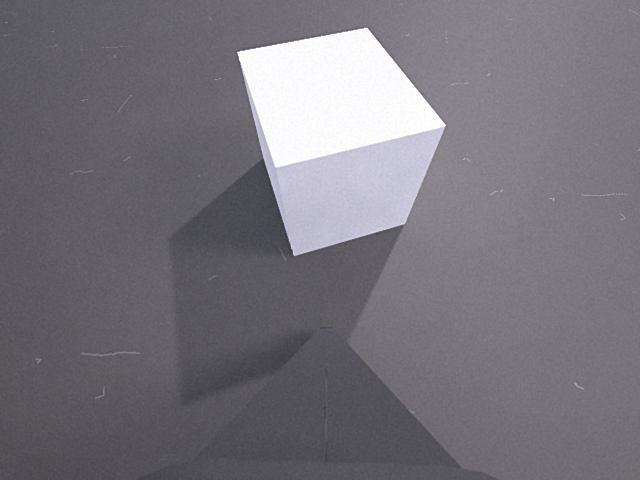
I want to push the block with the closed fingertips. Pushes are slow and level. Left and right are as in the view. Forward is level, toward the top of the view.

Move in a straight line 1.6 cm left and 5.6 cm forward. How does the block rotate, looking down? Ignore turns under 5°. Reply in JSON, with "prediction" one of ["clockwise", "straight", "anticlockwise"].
{"prediction": "clockwise"}

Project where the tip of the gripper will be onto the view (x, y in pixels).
[296, 224]

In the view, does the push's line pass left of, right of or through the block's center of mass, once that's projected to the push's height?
Left of it
